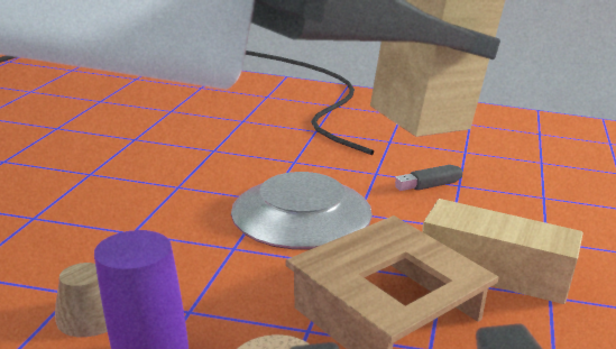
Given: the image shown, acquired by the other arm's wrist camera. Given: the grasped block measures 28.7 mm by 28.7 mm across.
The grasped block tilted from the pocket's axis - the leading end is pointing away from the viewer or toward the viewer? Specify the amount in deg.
1° toward
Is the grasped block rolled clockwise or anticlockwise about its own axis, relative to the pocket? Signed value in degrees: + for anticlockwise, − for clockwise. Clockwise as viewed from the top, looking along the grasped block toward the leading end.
-5
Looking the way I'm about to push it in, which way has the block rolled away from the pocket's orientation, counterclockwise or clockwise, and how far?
Clockwise, 5°.
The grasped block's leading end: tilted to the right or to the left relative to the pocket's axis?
Left
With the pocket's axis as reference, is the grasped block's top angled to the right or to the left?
Right
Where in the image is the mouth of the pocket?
(405, 277)
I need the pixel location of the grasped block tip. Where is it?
(420, 118)
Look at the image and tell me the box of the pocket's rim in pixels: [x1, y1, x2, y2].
[358, 251, 452, 306]
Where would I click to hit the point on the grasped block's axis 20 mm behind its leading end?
(431, 68)
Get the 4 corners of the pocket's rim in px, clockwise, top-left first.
(358, 273), (406, 251), (452, 280), (405, 306)
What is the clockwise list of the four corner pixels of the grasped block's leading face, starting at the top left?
(372, 107), (423, 102), (467, 129), (415, 137)
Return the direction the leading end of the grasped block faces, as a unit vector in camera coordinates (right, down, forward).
[-0.20, 0.81, 0.55]
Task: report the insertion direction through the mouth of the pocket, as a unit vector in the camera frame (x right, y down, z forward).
[-0.09, 0.82, 0.56]
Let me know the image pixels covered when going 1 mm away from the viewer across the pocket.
1.3
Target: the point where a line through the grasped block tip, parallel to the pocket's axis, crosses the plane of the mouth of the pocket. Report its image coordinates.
(404, 275)
